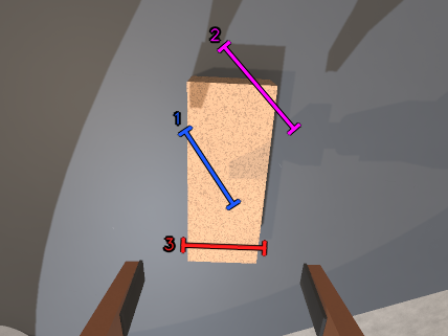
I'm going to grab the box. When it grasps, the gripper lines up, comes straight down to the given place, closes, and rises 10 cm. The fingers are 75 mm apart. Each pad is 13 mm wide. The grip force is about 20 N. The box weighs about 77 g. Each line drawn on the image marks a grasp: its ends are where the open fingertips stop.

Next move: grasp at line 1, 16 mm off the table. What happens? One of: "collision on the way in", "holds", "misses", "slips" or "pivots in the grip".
collision on the way in
